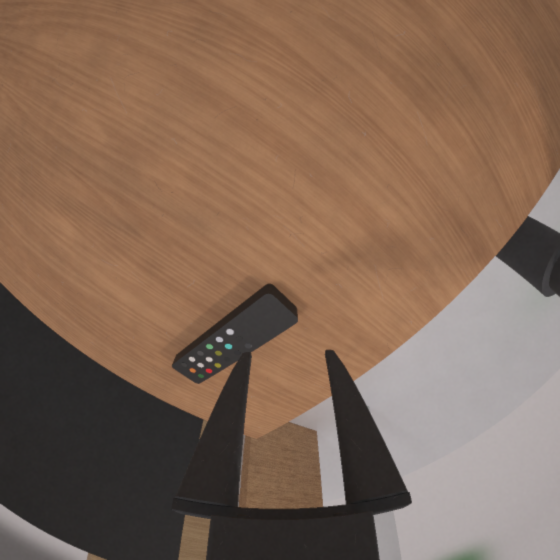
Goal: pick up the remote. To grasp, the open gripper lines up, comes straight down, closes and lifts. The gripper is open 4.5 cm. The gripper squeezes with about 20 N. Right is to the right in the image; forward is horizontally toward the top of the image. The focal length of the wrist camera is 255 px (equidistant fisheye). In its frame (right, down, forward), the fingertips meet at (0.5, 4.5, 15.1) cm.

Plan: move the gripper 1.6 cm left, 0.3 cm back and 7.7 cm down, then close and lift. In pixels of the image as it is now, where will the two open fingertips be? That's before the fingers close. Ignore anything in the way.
(241, 291) and (293, 290)

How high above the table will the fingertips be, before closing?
1.0 cm

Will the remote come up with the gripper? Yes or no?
No

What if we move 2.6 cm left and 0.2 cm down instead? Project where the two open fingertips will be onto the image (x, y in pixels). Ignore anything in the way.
(210, 350) and (281, 350)

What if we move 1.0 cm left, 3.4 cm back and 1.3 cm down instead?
(242, 372) and (303, 371)

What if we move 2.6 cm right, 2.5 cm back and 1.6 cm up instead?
(293, 398) and (362, 393)

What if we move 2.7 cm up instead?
(247, 390) and (330, 388)

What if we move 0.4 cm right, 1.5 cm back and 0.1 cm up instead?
(259, 371) and (329, 368)

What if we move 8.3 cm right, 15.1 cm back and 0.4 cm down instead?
(341, 442) and (380, 436)

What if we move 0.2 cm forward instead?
(251, 352) and (325, 350)

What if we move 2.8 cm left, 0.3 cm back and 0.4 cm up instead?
(207, 360) and (279, 361)
